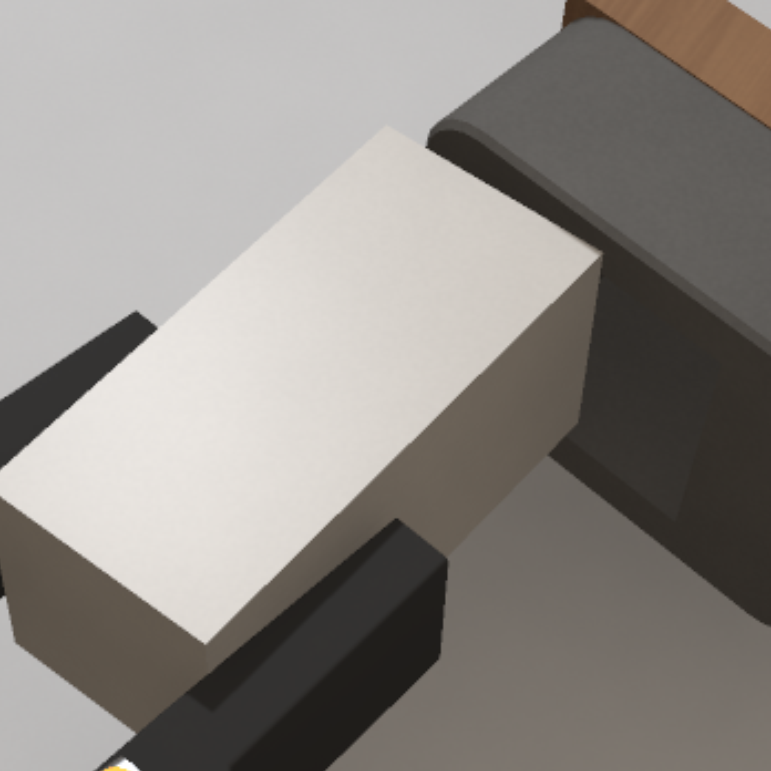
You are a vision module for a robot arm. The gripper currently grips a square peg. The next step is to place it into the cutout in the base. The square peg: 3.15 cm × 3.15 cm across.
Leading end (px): (484, 277)
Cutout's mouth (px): (595, 368)
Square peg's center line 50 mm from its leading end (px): (213, 538)
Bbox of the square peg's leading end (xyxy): [380, 124, 603, 422]
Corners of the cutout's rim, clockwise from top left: (511, 206), (721, 363), (675, 522), (485, 373)
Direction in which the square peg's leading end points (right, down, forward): [0.65, -0.64, 0.40]
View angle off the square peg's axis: 57°
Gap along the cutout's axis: 1.7 mm
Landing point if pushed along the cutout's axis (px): (493, 270)
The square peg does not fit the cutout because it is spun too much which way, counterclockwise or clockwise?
counterclockwise
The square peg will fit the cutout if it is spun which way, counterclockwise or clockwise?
clockwise
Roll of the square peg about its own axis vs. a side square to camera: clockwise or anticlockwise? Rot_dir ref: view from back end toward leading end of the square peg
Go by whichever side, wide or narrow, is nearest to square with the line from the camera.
Anticlockwise
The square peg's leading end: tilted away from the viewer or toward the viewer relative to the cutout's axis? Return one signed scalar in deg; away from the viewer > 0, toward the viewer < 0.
2
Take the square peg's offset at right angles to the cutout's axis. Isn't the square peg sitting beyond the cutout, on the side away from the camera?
Yes
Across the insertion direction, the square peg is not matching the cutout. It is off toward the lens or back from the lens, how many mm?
Back from the lens, 3.8 mm.
